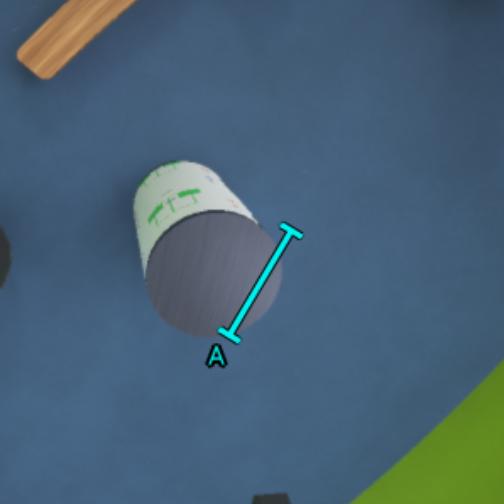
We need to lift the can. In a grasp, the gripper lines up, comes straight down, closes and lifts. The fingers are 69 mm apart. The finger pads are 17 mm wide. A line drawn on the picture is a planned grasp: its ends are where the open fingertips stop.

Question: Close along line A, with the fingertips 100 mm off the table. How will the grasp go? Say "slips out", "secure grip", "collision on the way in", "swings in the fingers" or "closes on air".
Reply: slips out
